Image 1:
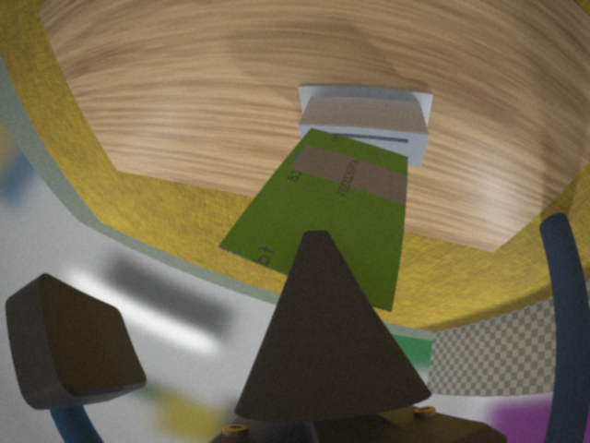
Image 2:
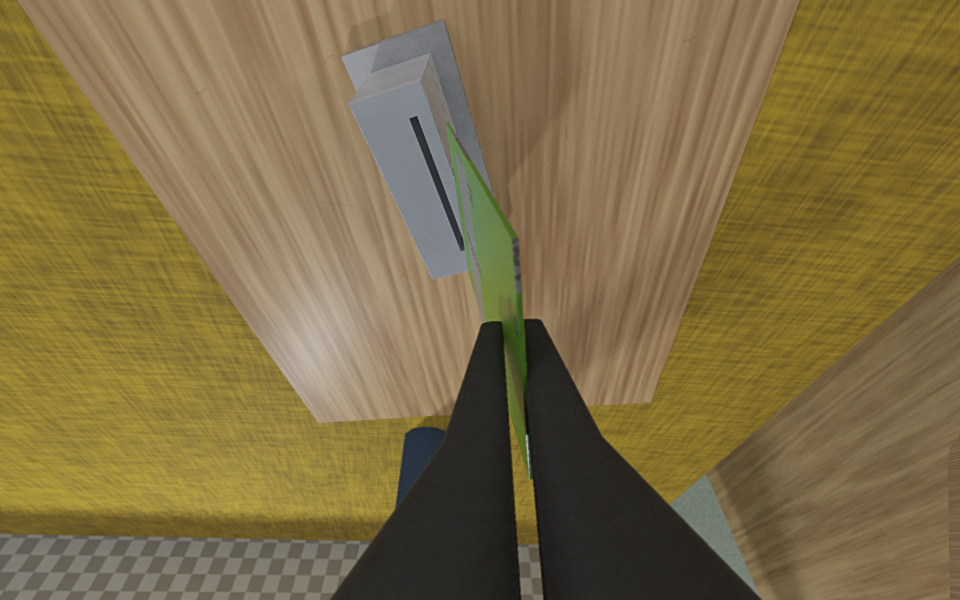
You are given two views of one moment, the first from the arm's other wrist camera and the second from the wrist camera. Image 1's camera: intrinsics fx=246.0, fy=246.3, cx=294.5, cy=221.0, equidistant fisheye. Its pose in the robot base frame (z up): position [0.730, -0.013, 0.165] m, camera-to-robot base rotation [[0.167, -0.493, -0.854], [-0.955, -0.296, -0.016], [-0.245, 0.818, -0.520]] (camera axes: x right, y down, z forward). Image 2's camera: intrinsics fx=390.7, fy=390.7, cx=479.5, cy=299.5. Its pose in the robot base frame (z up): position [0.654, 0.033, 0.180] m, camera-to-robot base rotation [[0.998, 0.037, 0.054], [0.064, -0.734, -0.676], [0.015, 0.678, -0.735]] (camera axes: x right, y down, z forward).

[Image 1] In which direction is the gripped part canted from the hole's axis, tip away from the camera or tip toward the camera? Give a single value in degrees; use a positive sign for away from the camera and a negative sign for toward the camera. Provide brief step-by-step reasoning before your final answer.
If it were straight, the gripped part would be seen about 37° from end-on
It's seen about 27° from end-on
Its rear end leans 37 - 27 = 10° toward the camera, so its tip points away from the camera
Answer: 10

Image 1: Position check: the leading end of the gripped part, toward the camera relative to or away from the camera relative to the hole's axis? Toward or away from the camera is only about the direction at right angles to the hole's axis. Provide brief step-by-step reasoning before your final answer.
Image 1: tip at x=359, y=141, hole at x=361, y=136
Image 2: tip at x=459, y=205, hole at x=441, y=192
Let g be the gap along the axis, d the offset away from image 1's camera, and s the offset to the right in image 1
s ≈ -0.9 mm
In image 1 it looks 2.8 mm out along the axis: 0.59 g + 0.81 d = 2.8
In image 2 it looks 6.6 mm across the axis (right is positive): -0.92 d + 0.38 s = 6.6
Solving: g = 15.1 mm, d = -7.5 mm
Answer: Toward

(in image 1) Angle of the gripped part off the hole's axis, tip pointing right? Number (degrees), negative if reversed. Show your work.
Tip at x=359, y=141
50 mm back along its center line: x=335, y=199
If it were straight, that would be at x=349, y=219
The difference has a component of 15.6 px left
At about 2.61 px/mm, that's 15.6 / 2.61 = 6.0 mm
Its rear end leans asin(6.0 / 50) = 7° that way, so its tip points right
Answer: 7

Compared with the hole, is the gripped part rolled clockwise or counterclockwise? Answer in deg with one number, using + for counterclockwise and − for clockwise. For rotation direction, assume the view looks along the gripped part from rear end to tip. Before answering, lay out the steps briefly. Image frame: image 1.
Across its tip, its midline runs from x=313, y=128 to x=405, y=156
Matched to the hole, that would run from x=313, y=136 to x=407, y=149
So it's rolled about 10° clockwise
Answer: -10

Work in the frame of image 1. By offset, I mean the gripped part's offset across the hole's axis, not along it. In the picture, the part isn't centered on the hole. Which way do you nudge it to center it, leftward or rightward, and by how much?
Rightward, 0.9 mm

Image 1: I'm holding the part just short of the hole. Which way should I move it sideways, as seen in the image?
Right.

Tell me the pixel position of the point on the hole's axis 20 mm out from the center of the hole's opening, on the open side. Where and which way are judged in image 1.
x=359, y=158

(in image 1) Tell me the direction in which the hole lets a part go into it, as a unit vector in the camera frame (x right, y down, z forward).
[0.24, -0.82, 0.52]

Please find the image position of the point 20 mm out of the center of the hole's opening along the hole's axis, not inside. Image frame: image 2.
x=438, y=220

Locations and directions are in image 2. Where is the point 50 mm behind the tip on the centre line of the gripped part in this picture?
x=485, y=278

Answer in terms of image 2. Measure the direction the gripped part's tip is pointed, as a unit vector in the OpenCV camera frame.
[-0.17, -0.54, 0.82]

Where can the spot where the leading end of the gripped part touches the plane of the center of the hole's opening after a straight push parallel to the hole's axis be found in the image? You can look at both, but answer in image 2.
x=460, y=185

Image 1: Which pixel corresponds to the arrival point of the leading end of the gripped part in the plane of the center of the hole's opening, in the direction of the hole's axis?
x=360, y=125
